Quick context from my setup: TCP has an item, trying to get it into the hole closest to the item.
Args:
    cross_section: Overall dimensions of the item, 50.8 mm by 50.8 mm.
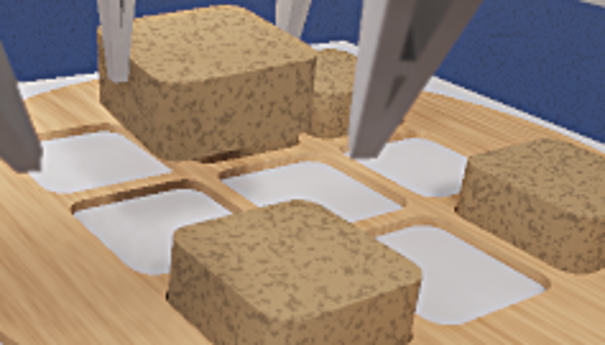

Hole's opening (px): [171, 221]
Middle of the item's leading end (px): [202, 112]
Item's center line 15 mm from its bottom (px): [203, 66]
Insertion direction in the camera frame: [-0.07, 0.90, 0.42]
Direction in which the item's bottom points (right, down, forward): [-0.02, 0.87, 0.49]
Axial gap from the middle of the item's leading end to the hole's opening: 37.6 mm
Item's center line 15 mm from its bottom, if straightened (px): [206, 64]
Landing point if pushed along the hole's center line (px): [193, 222]

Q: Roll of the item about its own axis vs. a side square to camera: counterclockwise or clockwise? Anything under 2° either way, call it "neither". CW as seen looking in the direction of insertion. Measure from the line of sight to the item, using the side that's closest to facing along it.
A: Counterclockwise

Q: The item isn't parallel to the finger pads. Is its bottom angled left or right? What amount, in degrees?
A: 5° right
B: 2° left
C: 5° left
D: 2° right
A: A

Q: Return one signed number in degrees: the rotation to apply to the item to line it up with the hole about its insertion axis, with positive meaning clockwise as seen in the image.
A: -5

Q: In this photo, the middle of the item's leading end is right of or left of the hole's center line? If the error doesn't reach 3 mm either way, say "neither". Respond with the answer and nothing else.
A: Right

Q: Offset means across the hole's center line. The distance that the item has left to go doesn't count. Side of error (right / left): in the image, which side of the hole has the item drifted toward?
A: Right

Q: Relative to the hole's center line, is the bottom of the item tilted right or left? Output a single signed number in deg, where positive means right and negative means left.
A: 3

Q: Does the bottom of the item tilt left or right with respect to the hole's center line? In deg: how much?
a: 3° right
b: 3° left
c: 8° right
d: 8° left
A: a

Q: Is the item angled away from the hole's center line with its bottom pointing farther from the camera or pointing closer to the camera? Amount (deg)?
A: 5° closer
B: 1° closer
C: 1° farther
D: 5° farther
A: D
